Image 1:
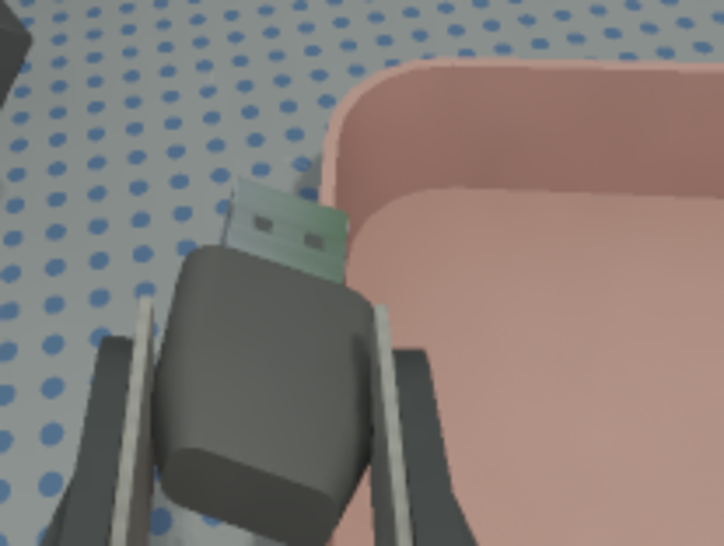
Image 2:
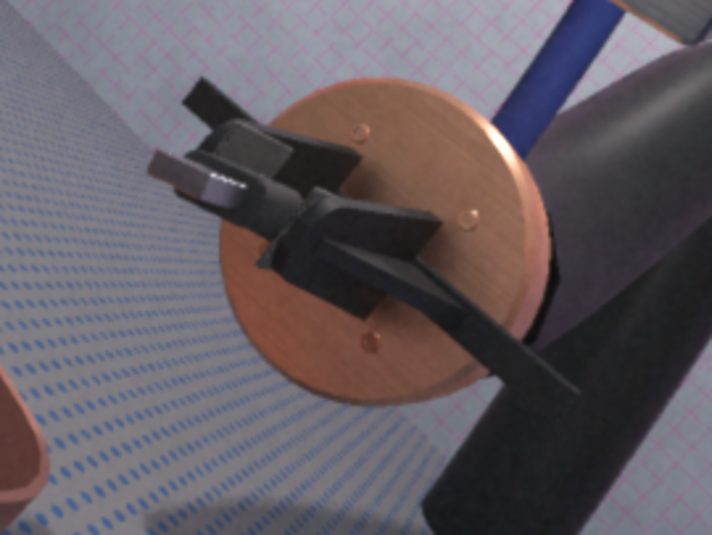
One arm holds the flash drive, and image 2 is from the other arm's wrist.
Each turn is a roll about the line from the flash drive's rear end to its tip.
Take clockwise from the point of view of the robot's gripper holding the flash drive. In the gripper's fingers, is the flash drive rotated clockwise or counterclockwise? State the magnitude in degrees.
15° clockwise
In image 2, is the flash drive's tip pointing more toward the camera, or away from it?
Toward
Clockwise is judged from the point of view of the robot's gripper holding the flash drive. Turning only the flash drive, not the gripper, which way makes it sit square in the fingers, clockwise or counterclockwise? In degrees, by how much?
15° counterclockwise
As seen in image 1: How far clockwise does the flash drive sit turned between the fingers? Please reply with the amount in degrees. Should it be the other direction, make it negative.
15
